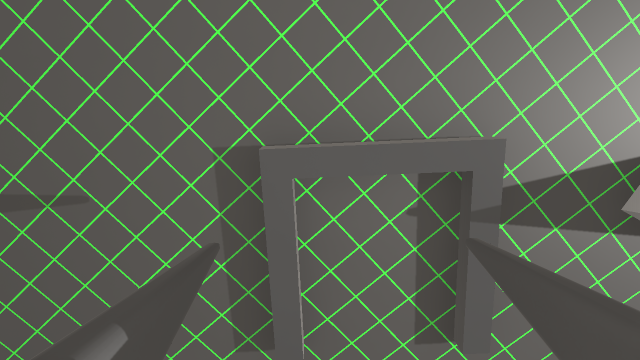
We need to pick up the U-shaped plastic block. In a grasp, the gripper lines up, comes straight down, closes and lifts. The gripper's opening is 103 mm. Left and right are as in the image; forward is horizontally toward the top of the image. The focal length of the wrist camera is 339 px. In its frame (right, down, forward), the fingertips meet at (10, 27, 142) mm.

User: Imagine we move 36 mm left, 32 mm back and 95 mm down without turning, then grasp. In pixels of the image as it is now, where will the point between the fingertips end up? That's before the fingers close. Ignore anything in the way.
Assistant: (282, 232)

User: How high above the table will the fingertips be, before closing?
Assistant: 9 mm

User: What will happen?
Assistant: It's held firmly, and lifts cleanly.
